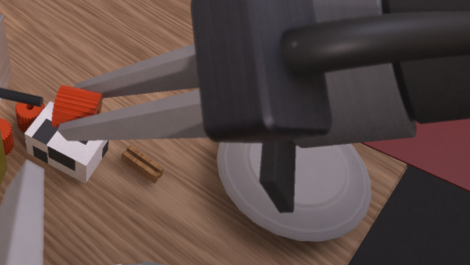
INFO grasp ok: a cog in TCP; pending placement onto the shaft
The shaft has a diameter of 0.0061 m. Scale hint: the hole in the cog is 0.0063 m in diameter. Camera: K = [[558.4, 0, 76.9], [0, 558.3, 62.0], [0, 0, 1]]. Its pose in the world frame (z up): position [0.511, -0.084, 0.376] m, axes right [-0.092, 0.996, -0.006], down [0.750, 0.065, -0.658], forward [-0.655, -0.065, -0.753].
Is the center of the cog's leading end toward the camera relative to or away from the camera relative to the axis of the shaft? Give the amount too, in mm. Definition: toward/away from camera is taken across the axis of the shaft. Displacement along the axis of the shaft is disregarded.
Hard to tell from this view: probably between 8.0 mm toward and 3.0 mm away. A closer look or another angle would help.

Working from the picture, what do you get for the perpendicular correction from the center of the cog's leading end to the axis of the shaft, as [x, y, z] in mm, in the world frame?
[0.1, 0.0, 0.0]

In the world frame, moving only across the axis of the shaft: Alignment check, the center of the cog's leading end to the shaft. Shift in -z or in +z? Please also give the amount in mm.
0.0 mm

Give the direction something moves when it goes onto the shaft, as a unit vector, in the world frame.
[-0.18, -0.98, 0.00]
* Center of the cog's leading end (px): (57, 105)
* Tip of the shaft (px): (41, 102)
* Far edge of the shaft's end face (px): (42, 102)
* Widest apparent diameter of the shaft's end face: 11 px
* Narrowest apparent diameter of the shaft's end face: 2 px
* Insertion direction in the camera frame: [-0.96, -0.20, 0.18]
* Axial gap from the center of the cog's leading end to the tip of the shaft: 9.8 mm
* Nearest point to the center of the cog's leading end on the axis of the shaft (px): (57, 105)
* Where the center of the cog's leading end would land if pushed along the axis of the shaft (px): (41, 102)
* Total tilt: 0.2°
